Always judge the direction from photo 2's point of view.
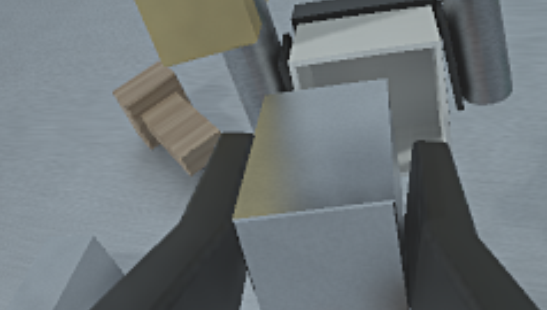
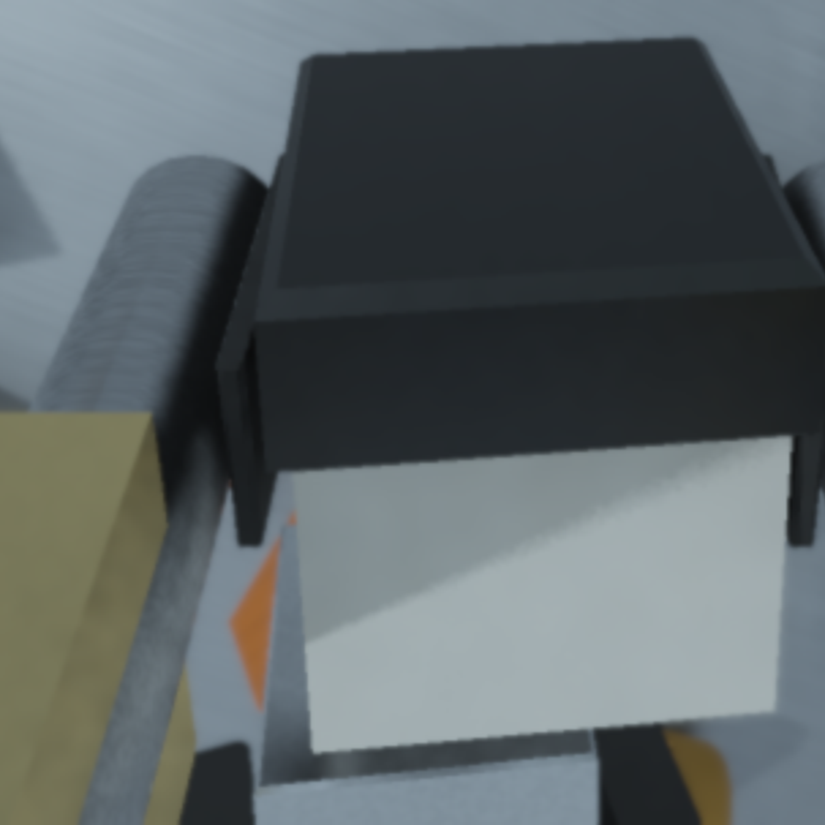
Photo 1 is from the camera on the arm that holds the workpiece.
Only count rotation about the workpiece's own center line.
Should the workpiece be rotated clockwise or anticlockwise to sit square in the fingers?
anticlockwise

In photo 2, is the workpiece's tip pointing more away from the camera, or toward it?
toward

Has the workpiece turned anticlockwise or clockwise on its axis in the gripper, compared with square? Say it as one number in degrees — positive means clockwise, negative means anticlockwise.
11.3
